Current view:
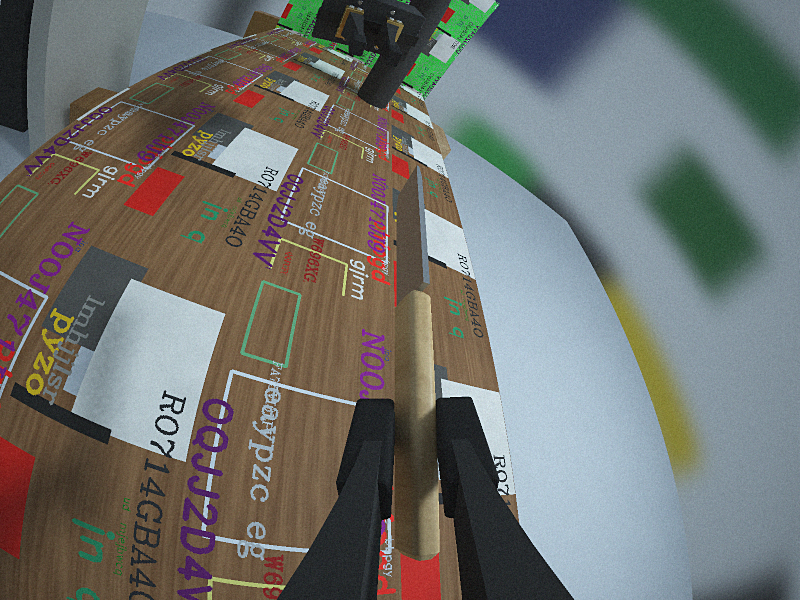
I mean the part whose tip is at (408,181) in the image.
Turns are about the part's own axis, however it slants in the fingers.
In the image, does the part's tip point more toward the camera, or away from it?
Away
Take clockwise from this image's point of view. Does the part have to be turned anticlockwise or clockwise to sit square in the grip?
Anticlockwise
